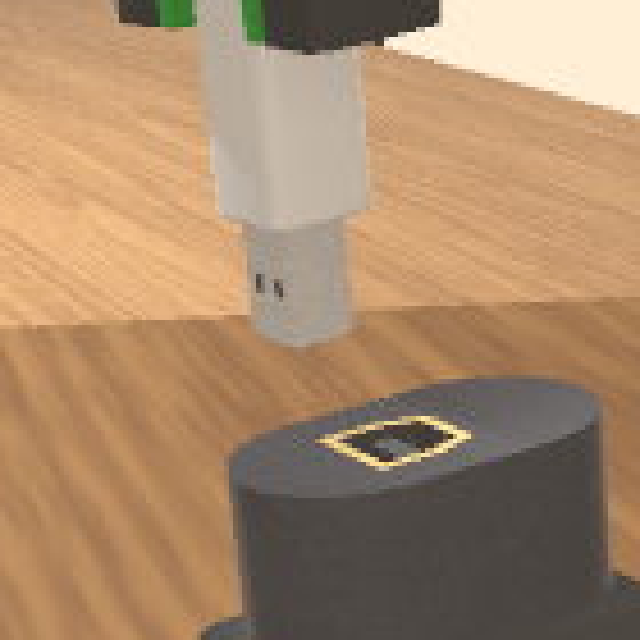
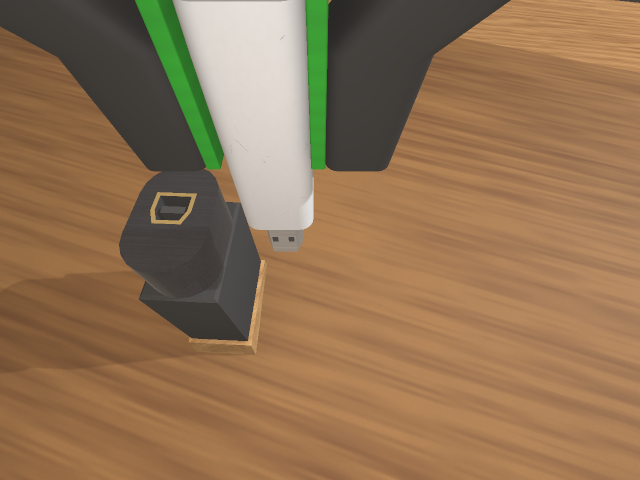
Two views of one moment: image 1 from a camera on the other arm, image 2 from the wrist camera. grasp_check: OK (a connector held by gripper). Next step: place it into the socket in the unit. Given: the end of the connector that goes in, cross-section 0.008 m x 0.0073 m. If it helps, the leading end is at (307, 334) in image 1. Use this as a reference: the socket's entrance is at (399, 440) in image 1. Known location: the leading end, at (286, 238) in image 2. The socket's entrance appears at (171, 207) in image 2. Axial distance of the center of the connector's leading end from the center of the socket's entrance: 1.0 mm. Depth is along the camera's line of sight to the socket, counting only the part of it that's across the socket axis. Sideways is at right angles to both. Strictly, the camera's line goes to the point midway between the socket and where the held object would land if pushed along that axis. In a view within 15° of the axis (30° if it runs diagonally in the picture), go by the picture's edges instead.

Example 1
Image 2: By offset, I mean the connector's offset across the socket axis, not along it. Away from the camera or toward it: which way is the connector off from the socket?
toward
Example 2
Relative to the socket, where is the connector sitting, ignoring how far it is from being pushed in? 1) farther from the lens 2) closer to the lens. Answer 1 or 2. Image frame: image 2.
2
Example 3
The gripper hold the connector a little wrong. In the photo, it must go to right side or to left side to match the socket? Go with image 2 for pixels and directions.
Left side
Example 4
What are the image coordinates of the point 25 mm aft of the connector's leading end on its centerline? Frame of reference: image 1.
(280, 76)
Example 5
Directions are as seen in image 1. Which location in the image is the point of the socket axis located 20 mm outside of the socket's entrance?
(378, 211)
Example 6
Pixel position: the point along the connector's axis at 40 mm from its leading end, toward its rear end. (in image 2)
(259, 82)
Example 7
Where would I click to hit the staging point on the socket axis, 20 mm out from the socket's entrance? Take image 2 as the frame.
(133, 149)
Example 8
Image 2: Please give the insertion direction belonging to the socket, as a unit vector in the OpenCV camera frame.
[0.00, 0.52, 0.85]
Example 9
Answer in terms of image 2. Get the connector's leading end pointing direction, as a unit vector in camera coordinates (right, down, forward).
[0.00, 0.52, 0.85]
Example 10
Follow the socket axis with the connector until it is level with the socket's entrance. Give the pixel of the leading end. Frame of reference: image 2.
(287, 240)
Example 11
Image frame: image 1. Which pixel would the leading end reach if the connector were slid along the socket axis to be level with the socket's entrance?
(308, 344)
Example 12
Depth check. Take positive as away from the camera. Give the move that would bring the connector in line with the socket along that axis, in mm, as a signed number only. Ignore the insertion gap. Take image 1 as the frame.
-31.5
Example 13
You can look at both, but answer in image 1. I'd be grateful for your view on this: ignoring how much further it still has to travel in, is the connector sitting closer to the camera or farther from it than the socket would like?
farther
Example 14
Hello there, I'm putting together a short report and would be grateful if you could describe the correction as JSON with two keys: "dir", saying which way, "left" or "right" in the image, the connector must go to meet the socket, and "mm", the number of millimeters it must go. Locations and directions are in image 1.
{"dir": "right", "mm": 7.3}
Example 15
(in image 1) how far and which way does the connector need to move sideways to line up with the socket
7.3 mm right
